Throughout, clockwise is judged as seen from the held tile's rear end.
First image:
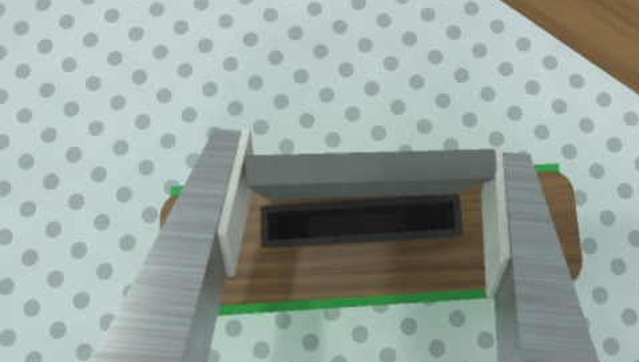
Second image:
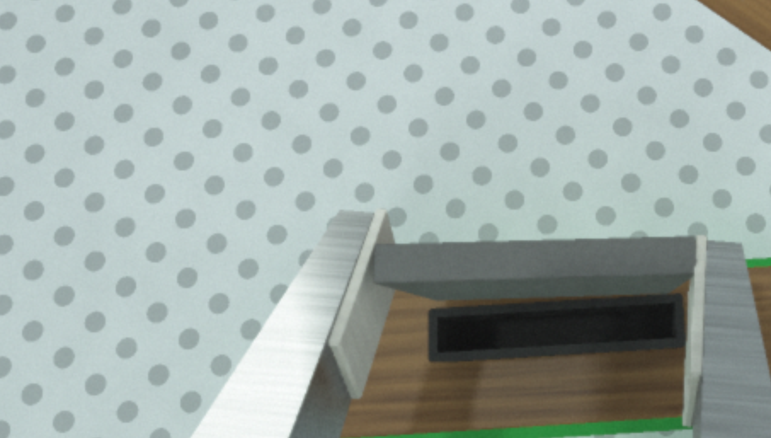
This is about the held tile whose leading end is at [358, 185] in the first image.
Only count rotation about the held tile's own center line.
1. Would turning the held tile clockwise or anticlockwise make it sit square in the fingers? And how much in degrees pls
clockwise, 7 degrees

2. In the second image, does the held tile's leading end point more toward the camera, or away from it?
away
